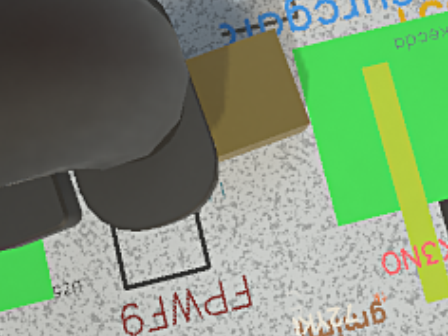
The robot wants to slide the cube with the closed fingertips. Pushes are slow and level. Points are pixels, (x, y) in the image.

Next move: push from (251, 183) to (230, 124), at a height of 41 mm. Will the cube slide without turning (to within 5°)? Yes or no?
No
